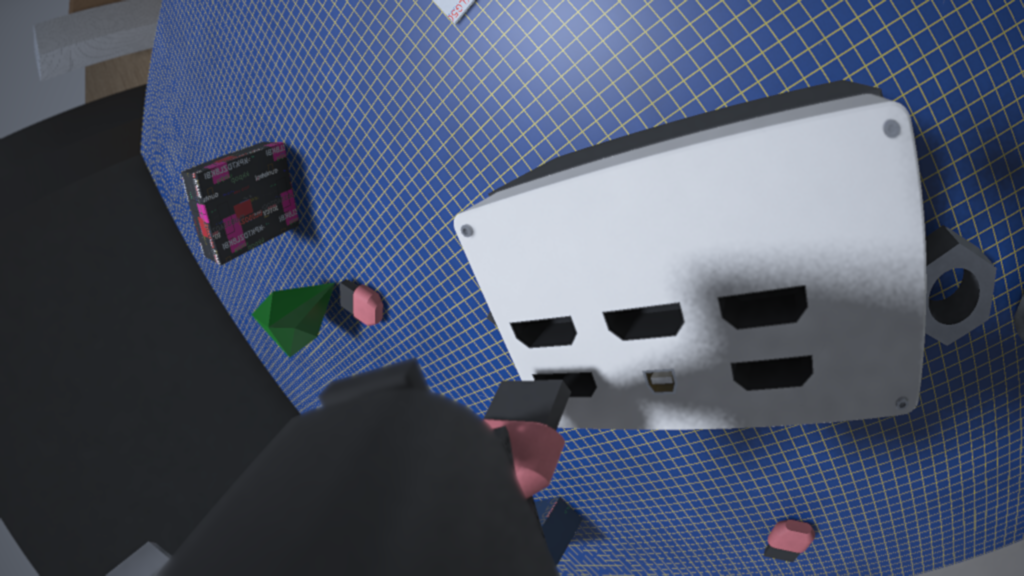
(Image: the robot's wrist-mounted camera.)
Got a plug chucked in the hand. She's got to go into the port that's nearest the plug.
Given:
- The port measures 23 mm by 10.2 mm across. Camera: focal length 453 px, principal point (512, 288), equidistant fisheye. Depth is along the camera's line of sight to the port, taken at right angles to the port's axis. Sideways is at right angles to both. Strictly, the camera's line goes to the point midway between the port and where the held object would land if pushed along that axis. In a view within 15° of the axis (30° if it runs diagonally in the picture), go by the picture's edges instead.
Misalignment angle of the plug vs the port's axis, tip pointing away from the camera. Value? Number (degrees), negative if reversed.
-12
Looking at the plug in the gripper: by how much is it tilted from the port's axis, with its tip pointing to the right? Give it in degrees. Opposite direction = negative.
-12
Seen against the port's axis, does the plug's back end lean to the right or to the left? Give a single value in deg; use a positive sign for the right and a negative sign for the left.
12
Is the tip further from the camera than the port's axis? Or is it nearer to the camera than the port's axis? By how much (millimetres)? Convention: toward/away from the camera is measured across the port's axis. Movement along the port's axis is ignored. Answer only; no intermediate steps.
Nearer, 2.3 mm
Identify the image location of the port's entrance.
(565, 385)
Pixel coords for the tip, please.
(538, 389)
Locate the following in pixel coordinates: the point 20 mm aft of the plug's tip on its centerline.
(514, 444)
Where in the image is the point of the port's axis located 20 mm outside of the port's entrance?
(538, 425)
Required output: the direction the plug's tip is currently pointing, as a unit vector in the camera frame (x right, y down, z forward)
[0.37, -0.68, 0.63]
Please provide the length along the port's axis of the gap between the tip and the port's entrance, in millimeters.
10.2 mm
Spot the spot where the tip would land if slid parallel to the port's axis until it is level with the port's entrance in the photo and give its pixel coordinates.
(552, 370)
